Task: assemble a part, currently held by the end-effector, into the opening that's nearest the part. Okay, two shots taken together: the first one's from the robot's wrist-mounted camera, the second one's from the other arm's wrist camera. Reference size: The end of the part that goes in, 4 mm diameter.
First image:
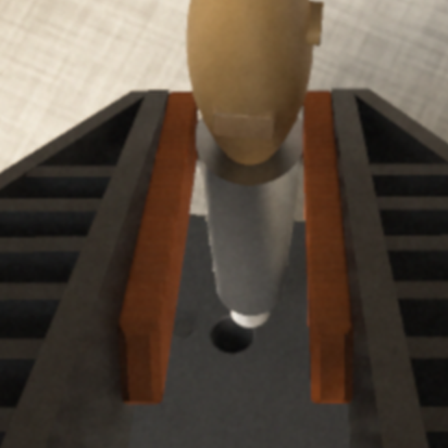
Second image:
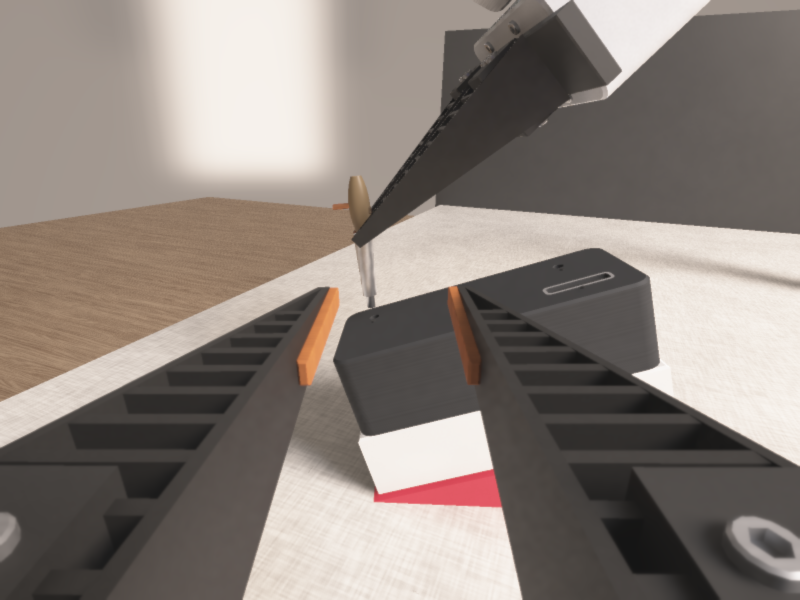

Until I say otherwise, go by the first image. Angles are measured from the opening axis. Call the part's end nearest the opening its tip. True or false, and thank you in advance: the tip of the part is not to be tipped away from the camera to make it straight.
True
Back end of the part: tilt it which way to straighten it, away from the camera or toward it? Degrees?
Away from the camera, 12°
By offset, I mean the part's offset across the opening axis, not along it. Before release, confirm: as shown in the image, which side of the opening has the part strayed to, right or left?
Right
